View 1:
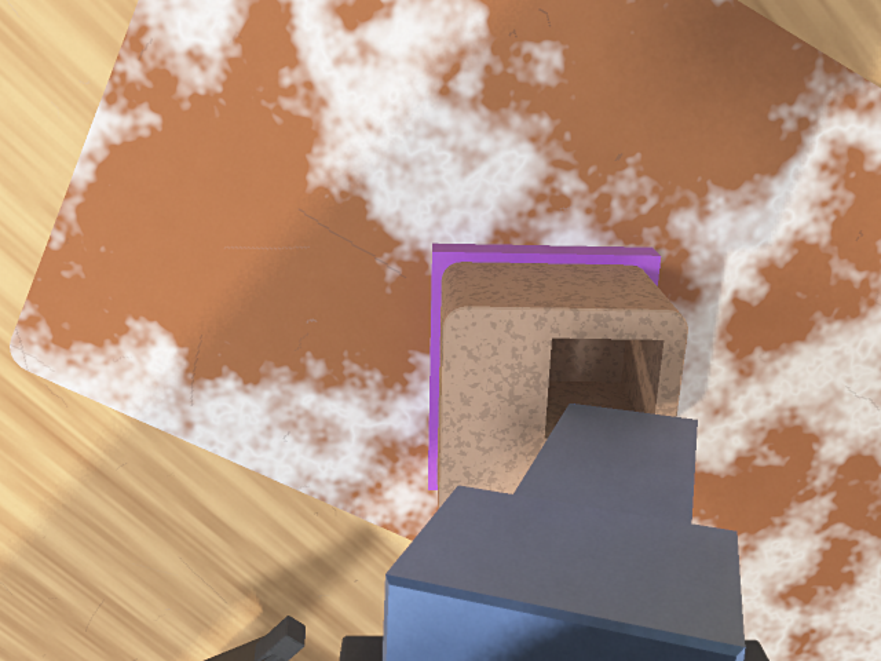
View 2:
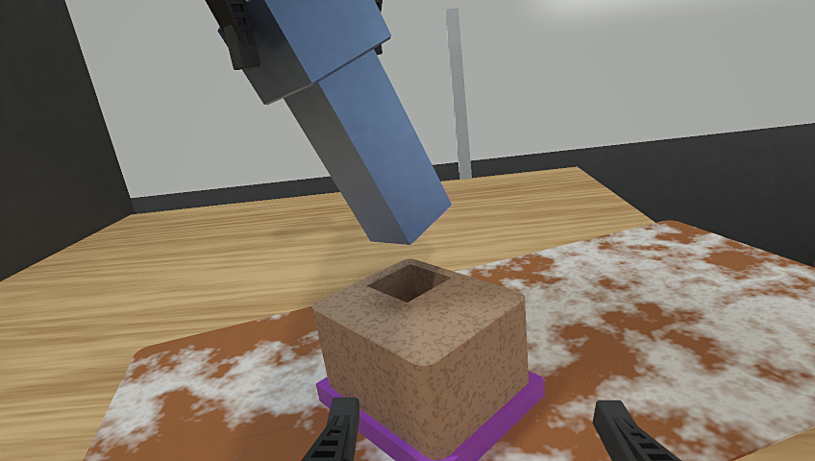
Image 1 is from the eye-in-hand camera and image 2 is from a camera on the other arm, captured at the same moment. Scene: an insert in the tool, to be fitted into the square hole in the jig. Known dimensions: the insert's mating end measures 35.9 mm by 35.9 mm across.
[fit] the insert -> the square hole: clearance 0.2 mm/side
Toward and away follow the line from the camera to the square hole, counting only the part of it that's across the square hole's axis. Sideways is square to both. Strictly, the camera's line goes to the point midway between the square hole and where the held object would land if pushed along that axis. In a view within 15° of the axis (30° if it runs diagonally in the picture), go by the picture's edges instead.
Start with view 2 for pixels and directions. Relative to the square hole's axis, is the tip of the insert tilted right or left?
Right
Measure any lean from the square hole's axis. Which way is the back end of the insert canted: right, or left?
It's canted left.
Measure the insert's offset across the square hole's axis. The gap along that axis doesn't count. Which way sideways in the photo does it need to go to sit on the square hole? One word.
left
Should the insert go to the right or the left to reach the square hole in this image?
The left
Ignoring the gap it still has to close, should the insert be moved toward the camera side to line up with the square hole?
No
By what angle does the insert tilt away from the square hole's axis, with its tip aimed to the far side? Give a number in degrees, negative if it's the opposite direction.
5.5
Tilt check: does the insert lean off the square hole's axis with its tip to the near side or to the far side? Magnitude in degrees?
Far side, 5.5°
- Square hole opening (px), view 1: [603, 390]
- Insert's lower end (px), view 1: [626, 470]
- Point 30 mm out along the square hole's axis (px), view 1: [622, 432]
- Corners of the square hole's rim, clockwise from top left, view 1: [551, 338], [664, 339], [651, 440], [544, 438]
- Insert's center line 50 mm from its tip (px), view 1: [606, 542]
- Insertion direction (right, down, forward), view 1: [-0.01, -0.35, 0.94]
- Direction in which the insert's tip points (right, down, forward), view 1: [0.31, -0.18, 0.94]
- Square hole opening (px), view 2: [408, 281]
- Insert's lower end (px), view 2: [410, 223]
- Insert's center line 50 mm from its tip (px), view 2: [367, 145]
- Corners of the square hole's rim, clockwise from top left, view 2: [366, 285], [410, 264], [451, 277], [407, 302]
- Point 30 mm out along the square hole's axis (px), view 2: [402, 234]
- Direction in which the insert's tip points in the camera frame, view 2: [0.44, 0.80, 0.40]
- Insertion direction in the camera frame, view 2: [0.12, 0.94, 0.33]
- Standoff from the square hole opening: 38 mm
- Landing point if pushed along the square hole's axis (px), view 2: [418, 285]
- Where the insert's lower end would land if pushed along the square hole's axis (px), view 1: [601, 412]
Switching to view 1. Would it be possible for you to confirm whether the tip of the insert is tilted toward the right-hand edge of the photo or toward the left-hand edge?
It is tilted toward the right-hand edge.
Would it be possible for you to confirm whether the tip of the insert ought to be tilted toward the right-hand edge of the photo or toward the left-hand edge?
It ought to be tilted toward the left-hand edge.
